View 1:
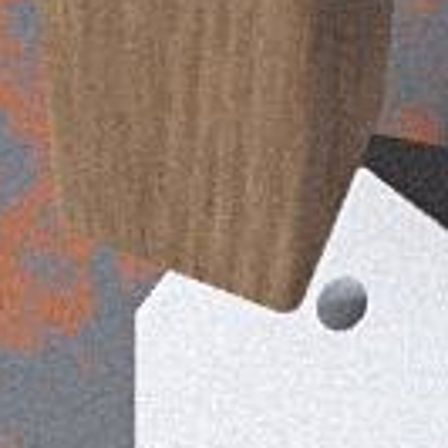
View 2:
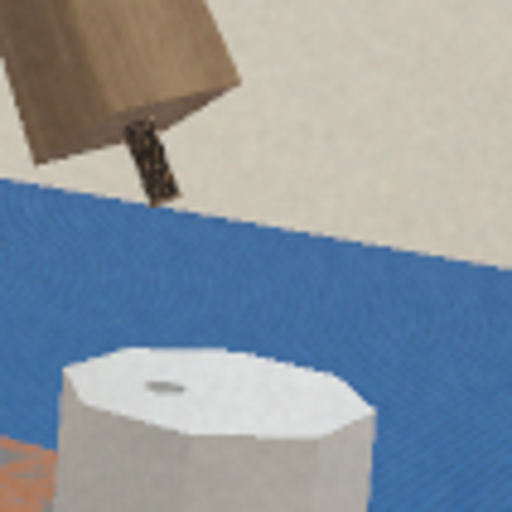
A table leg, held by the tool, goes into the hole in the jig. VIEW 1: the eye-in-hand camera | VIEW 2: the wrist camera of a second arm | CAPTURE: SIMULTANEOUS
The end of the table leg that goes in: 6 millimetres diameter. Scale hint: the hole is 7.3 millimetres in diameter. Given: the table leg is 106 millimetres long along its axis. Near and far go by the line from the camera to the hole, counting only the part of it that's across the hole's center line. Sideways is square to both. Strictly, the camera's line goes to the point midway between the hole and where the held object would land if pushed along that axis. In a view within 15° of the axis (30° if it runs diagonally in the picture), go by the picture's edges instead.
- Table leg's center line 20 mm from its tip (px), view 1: (222, 133)

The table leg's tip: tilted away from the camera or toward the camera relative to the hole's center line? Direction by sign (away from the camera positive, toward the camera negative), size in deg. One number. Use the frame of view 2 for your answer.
-16

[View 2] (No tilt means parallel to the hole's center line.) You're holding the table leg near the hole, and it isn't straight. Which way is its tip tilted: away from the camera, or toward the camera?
toward
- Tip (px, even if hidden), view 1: (221, 203)
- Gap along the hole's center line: 31.1 mm
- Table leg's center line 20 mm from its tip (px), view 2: (123, 87)

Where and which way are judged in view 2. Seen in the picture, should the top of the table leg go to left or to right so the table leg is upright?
right

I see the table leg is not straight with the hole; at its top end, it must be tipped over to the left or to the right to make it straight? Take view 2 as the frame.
It must be tipped to the right.
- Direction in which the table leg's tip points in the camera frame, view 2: [0.34, 0.91, -0.24]
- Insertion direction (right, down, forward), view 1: [0.50, 0.35, 0.79]
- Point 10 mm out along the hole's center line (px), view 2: (168, 327)

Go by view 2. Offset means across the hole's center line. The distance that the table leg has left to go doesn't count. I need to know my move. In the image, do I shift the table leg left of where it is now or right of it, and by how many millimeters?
Right of it, 1.9 mm

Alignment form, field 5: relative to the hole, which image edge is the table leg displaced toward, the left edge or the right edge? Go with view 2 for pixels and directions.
Left edge

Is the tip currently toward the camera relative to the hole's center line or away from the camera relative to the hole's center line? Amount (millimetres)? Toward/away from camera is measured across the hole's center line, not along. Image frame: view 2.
2.9 mm toward

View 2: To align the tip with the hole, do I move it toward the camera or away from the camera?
Away
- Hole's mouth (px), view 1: (341, 304)
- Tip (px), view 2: (166, 202)
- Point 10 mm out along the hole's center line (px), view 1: (306, 282)
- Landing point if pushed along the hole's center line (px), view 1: (341, 277)
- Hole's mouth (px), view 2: (163, 387)
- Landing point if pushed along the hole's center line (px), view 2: (151, 391)

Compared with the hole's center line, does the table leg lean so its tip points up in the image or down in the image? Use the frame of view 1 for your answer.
Down

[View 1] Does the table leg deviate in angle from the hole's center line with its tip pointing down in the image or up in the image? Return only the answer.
Down

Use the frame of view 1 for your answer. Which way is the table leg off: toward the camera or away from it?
Away from the camera, 2.0 mm.

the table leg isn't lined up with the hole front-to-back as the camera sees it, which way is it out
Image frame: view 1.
back, away from the camera
